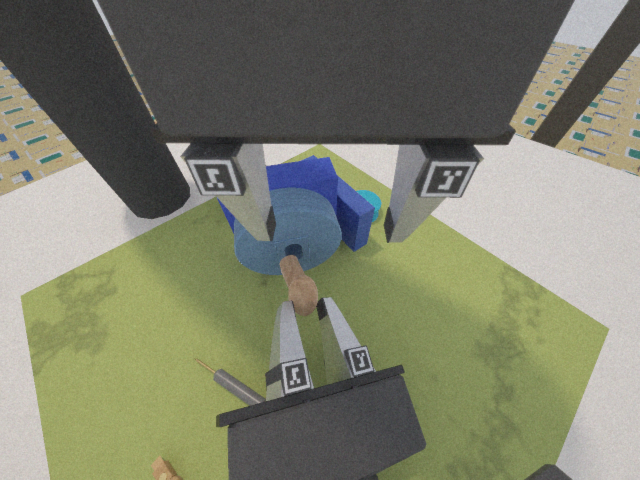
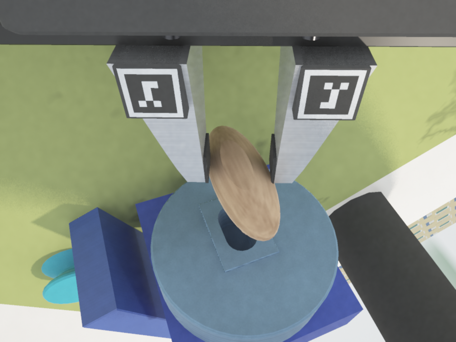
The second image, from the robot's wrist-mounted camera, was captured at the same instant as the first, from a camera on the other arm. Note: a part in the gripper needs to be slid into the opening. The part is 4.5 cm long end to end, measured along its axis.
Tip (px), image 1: (288, 264)
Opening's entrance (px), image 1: (293, 252)
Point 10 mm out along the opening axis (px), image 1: (295, 261)
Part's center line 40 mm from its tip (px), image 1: (306, 303)
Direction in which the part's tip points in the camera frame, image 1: [-0.43, -0.70, 0.57]
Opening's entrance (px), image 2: (237, 226)
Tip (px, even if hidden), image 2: (250, 212)
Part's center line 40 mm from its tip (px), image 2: (238, 170)
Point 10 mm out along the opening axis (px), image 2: (238, 217)
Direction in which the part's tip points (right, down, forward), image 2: [0.16, 0.52, 0.84]
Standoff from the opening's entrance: 1.09 cm
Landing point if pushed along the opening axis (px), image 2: (248, 223)
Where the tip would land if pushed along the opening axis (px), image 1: (286, 253)
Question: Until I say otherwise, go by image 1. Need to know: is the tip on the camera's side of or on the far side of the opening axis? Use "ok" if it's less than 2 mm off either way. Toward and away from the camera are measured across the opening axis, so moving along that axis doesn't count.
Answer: ok
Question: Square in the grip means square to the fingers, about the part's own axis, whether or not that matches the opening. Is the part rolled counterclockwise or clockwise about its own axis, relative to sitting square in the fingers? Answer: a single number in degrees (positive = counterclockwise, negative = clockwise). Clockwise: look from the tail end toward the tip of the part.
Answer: 21.9
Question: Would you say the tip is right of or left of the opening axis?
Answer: Left
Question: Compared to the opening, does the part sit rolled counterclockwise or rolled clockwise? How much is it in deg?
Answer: Clockwise, 1.2 deg
